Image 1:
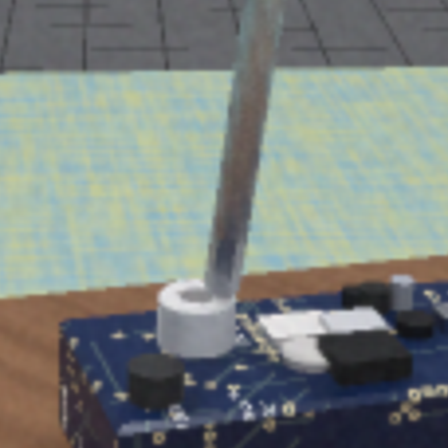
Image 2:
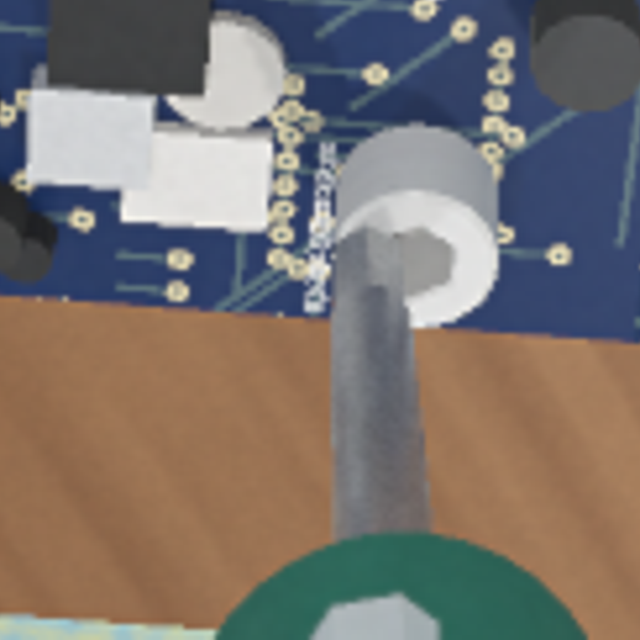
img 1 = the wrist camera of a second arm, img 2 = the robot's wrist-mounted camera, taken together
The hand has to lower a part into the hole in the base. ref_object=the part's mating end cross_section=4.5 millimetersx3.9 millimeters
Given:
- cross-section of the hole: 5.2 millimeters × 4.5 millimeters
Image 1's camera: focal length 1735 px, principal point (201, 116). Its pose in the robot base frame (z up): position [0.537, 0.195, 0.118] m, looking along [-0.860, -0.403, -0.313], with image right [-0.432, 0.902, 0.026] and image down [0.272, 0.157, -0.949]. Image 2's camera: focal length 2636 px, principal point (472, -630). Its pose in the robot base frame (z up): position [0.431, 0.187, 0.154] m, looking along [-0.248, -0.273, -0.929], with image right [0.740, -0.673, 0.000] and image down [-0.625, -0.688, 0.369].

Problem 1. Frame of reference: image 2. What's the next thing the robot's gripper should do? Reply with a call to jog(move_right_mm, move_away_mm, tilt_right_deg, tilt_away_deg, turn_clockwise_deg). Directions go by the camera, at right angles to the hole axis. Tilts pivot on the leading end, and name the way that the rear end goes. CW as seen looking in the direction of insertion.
jog(2.8, 0.8, -3, 21, 5)
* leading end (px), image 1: (221, 288)
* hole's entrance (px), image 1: (197, 294)
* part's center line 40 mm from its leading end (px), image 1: (260, 30)
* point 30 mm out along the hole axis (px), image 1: (203, 64)
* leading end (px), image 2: (366, 261)
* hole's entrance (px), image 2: (414, 264)
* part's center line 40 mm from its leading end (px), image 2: (387, 588)
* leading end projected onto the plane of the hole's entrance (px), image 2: (367, 251)
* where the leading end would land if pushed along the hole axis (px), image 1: (221, 294)
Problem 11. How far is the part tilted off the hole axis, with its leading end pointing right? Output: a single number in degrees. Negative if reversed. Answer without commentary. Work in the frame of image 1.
-5
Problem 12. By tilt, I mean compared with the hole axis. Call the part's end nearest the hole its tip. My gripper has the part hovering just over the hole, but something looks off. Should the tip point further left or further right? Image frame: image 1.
Further right.
